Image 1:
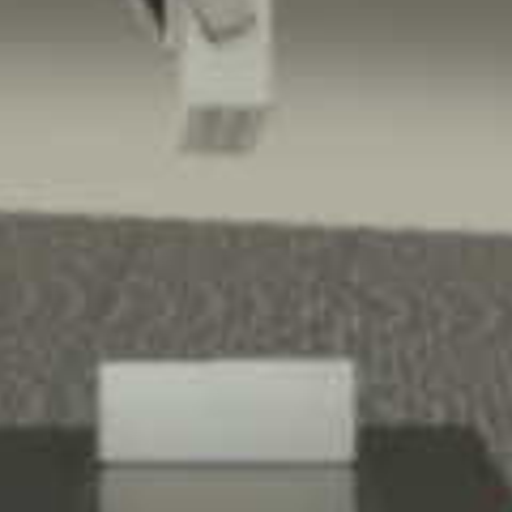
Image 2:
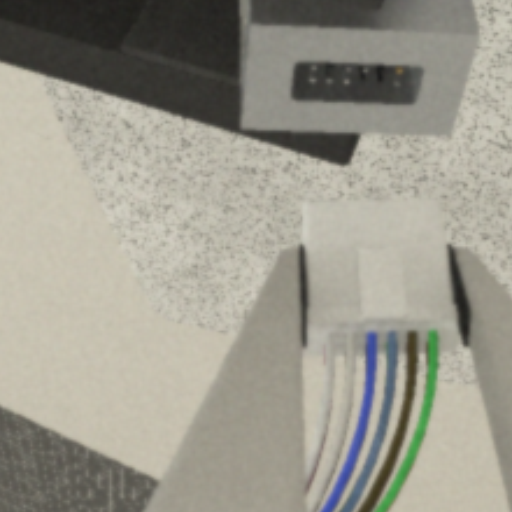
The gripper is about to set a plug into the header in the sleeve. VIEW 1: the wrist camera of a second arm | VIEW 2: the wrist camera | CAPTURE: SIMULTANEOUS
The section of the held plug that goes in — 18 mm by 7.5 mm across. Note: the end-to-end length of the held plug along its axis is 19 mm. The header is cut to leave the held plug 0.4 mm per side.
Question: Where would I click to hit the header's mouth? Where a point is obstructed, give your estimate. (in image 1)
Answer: [226, 383]
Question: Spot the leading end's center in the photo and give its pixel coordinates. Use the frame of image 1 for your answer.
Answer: [222, 132]
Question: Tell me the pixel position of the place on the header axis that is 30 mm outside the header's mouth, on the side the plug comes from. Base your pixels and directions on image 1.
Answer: [224, 70]
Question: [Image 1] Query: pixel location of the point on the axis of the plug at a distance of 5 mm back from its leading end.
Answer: [222, 80]
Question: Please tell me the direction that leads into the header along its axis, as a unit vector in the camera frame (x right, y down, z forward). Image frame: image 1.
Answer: [0.01, 1.00, -0.04]
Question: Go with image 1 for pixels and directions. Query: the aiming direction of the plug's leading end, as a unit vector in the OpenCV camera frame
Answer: [0.01, 1.00, -0.04]
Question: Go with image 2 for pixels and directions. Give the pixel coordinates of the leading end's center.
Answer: [370, 215]
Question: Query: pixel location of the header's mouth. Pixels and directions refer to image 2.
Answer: [356, 83]
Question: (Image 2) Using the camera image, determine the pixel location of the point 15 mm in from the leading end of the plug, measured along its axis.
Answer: [379, 312]
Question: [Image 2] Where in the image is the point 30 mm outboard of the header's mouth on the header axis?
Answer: [373, 253]
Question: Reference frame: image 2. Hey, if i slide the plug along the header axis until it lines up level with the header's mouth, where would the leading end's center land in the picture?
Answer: [357, 82]
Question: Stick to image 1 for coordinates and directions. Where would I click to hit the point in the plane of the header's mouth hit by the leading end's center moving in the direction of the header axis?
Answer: [224, 383]
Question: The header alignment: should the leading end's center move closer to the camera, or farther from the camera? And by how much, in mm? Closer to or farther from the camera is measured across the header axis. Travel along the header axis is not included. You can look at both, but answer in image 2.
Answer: Farther, 0.2 mm
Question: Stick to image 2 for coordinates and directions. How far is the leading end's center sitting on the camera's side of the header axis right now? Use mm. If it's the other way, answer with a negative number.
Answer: 0.2
